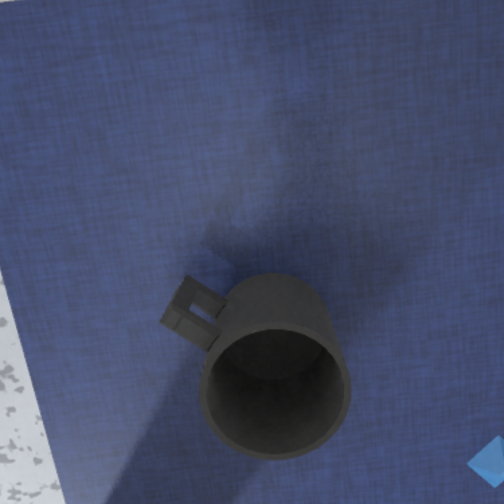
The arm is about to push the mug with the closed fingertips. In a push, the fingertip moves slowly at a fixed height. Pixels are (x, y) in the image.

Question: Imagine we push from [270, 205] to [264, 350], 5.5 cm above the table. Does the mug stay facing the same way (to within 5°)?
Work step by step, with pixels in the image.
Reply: In the image, it goes mostly down.
The center of mass is at [264, 347]. Projected to the push's height, it's at [264, 359].
The push's line passes through the center of mass.
Pushing down, through the center of mass, slides it with almost no turn.
Answer: Yes.
